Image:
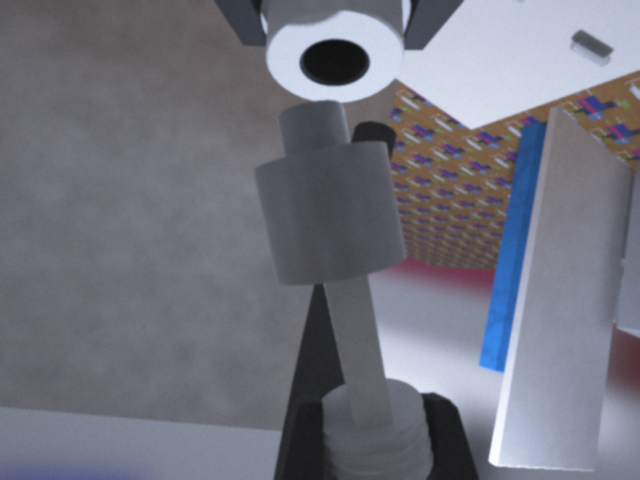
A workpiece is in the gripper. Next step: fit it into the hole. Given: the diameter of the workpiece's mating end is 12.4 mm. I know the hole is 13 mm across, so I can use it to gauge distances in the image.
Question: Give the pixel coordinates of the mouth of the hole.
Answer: (334, 64)
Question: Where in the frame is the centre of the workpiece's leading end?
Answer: (309, 111)
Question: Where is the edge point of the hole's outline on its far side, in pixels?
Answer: (333, 84)
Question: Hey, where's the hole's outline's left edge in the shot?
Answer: (302, 64)
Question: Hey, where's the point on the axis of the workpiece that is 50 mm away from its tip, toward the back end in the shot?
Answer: (360, 368)
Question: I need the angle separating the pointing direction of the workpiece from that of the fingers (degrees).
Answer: 21°
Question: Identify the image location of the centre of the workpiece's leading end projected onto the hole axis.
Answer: (334, 124)
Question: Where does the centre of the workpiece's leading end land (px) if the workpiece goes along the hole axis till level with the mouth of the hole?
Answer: (311, 48)
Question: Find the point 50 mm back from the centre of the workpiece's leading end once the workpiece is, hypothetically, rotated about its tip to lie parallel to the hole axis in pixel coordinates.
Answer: (302, 402)
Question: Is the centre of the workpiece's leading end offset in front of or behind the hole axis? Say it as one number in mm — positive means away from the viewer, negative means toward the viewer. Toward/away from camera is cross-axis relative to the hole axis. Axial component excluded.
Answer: -4.6
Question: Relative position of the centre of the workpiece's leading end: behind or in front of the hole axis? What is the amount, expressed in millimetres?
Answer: In front, 4.6 mm
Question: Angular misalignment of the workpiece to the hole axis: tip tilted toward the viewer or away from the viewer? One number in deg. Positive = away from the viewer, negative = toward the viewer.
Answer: -17
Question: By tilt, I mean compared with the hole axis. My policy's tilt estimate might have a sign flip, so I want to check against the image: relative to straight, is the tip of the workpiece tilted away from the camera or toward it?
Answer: The tip is tilted toward the camera.
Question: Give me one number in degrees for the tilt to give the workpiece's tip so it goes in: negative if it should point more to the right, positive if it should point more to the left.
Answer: -12°
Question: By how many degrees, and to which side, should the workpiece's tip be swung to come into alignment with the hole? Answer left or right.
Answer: 12 degrees, right
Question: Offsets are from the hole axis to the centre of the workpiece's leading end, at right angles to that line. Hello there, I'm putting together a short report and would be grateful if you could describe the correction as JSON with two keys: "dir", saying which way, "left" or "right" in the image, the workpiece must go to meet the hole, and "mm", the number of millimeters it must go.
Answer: {"dir": "right", "mm": 4.7}
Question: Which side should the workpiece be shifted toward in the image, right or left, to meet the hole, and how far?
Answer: Right, 4.7 mm
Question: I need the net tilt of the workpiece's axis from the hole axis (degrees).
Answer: 21°
